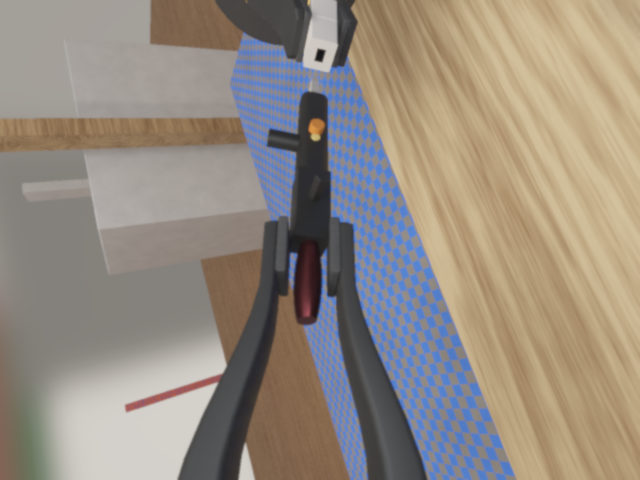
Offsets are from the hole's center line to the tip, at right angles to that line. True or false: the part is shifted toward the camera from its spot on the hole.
False
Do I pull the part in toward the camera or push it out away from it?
Pull it in toward the camera, 3 mm.
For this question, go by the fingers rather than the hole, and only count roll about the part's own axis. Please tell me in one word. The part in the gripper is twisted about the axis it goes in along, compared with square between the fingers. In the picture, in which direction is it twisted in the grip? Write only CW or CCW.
CW
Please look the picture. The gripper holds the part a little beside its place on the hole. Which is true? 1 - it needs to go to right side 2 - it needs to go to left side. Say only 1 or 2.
1
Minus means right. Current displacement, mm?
2 mm
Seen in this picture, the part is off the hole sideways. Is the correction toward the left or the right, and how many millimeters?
Toward the right, 2 mm
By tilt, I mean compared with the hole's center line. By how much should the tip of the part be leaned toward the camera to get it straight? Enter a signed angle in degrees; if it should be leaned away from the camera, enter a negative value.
4°
